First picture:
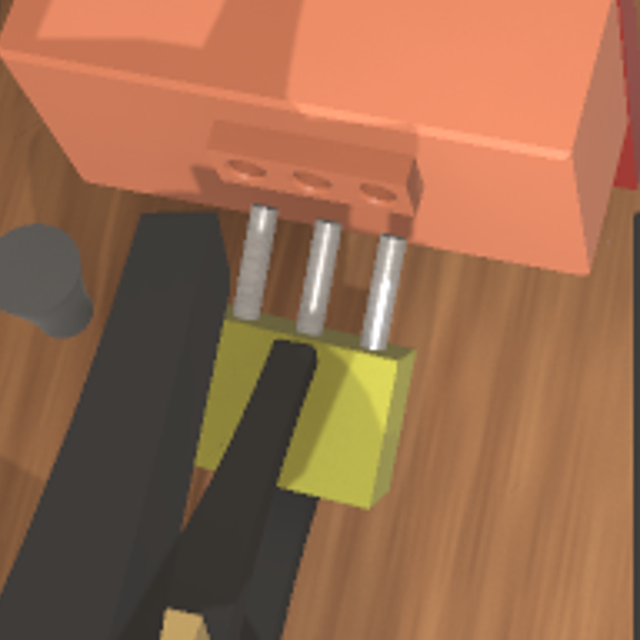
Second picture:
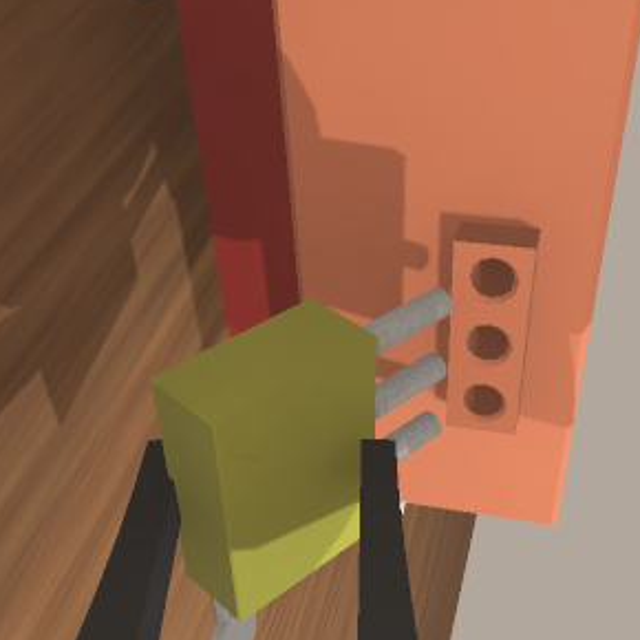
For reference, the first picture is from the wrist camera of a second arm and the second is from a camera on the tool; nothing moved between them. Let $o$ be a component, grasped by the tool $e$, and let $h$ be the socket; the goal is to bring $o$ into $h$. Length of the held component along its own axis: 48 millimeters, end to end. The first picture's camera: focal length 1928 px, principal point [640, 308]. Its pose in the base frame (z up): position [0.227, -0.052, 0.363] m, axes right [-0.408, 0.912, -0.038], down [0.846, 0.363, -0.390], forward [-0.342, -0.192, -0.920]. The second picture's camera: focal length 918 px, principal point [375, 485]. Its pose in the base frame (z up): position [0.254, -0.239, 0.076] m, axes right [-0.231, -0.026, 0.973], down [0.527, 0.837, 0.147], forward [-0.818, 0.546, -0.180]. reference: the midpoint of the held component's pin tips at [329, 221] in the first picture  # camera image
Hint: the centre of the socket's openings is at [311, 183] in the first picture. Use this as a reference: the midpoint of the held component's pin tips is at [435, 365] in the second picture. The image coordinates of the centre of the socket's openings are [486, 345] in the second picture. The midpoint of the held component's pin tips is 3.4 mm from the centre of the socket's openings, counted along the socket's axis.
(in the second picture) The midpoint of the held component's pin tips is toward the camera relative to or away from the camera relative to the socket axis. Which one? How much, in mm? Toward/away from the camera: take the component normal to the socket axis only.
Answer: Away, 4.1 mm
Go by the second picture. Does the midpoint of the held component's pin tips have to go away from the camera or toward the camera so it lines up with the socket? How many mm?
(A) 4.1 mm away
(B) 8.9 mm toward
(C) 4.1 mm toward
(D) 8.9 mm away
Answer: C
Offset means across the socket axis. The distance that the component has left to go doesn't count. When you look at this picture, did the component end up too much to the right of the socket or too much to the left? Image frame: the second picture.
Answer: left
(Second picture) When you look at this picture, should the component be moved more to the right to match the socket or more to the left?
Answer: right
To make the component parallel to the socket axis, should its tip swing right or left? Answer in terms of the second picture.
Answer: Left
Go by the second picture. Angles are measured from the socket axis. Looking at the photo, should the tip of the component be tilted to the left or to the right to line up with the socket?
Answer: To the left.
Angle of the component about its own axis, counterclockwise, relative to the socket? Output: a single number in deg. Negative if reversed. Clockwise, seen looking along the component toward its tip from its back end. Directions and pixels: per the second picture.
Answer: -1.3
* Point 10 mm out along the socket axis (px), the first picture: [295, 233]
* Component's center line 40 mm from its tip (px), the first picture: [289, 436]
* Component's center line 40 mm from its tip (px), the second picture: [243, 482]
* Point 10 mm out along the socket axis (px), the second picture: [477, 383]
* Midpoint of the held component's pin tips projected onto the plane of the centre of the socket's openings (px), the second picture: [439, 353]
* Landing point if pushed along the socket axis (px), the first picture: [334, 205]
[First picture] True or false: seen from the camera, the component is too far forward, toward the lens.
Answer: False
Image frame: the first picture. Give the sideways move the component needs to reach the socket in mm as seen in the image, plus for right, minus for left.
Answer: -5.0 mm
